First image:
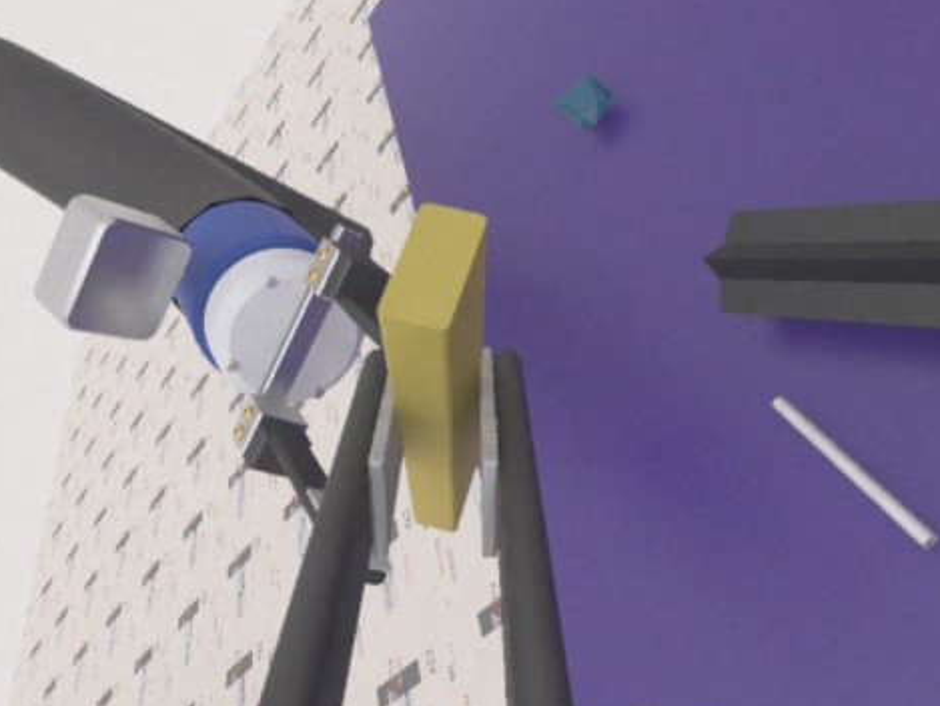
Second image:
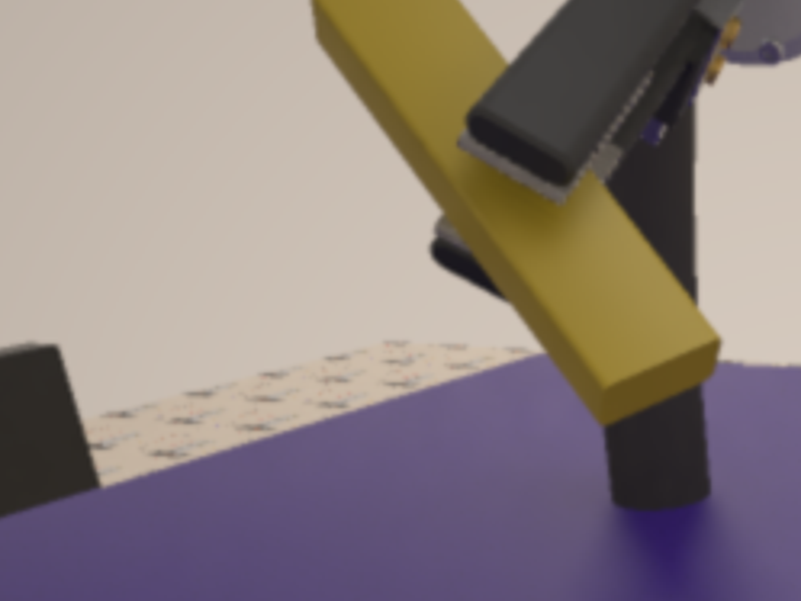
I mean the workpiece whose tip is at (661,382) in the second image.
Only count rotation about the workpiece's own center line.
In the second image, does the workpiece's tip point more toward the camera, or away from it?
toward

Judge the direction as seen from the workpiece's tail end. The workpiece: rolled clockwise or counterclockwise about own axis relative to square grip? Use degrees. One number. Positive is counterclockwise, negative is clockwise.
-15.9

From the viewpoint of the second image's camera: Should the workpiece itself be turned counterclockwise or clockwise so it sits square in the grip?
clockwise

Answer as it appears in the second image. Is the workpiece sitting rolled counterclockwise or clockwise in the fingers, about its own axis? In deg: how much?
counterclockwise, 15.9°
